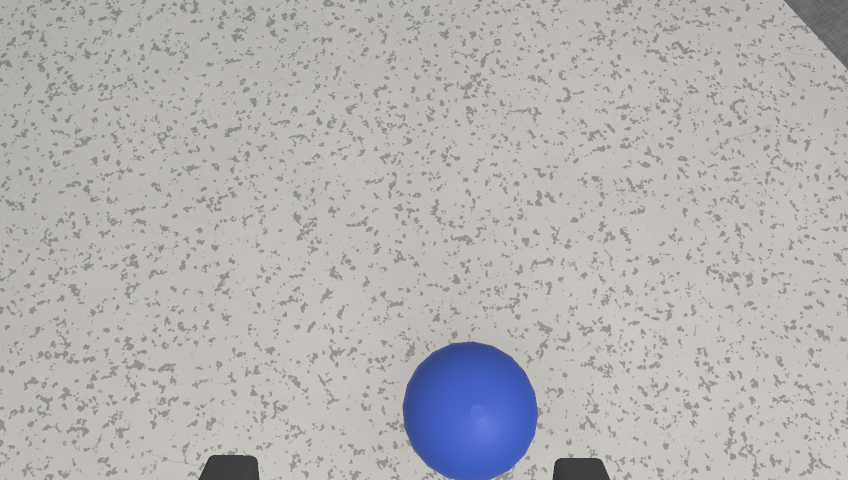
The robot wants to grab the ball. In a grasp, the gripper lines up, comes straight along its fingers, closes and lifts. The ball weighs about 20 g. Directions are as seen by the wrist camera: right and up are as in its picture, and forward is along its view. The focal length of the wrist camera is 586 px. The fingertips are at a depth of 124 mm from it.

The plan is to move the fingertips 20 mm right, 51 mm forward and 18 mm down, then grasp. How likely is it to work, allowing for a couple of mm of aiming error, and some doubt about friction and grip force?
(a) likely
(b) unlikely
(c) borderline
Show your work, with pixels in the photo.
Open fingertips: [373, 467] and [580, 469]
Their height above the table: 15 mm
Way in: clear.
The fingers overlap it by 10 mm from their tips.
They meet a corner or a slope.
That's too steep for friction to hold.
Answer: b

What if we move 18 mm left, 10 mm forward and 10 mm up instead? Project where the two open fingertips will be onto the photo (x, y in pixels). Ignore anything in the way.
[193, 413] and [465, 416]

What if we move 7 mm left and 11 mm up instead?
[226, 420] and [519, 423]
